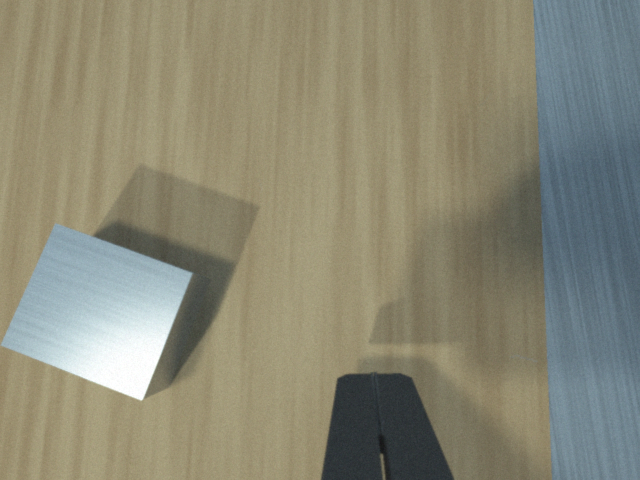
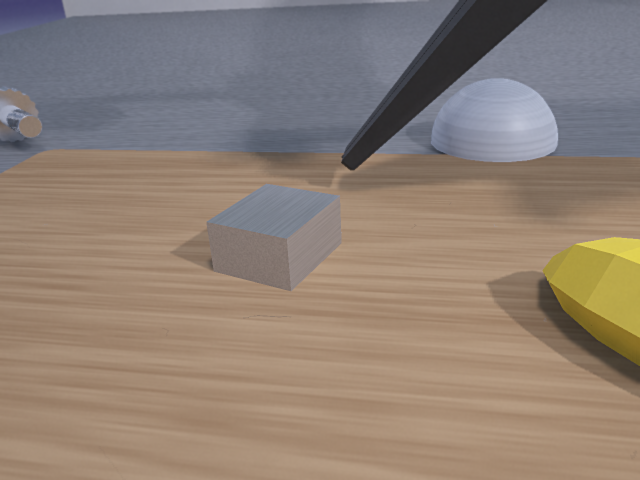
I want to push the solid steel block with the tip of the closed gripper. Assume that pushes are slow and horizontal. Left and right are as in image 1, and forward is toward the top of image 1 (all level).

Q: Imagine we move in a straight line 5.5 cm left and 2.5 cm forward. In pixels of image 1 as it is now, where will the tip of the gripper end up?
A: (133, 269)

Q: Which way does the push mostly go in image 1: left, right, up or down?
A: left

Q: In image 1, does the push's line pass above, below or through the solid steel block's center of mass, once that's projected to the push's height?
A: Above it

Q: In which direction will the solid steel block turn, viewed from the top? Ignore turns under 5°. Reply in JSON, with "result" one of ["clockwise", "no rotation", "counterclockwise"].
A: {"result": "counterclockwise"}
